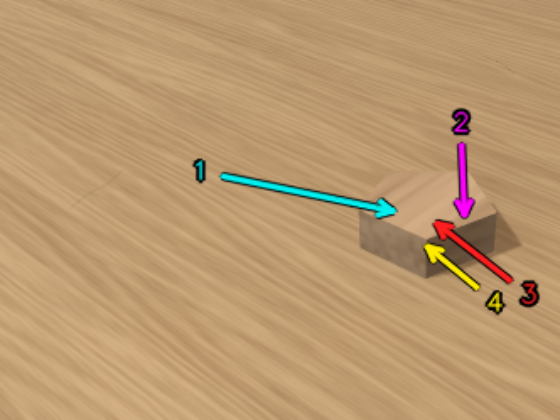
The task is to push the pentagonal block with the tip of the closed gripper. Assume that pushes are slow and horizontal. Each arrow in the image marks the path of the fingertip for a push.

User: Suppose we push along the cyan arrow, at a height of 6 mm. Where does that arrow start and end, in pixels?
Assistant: From (223, 176) to (392, 210)

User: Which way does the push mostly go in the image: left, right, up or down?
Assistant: right

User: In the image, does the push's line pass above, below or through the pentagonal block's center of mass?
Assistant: Through it

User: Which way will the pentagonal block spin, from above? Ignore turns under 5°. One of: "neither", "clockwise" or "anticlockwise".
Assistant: neither
